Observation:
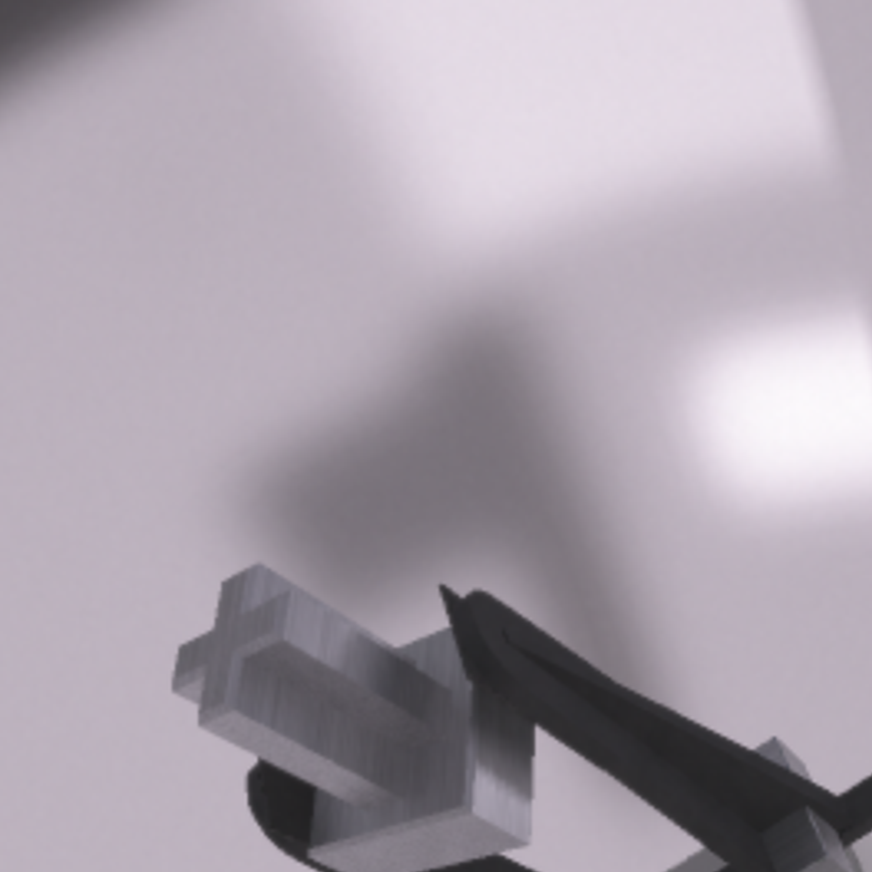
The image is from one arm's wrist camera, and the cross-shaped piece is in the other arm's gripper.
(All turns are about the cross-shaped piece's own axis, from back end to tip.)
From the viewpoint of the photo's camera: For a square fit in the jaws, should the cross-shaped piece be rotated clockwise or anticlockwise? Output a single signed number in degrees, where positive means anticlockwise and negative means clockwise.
20.0
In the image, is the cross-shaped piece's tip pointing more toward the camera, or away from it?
Toward
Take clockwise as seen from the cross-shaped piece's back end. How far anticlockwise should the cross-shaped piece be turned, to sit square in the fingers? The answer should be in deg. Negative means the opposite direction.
-20.0
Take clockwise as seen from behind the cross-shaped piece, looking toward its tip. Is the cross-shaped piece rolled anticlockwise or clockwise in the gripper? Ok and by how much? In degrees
Anticlockwise, 20.0°
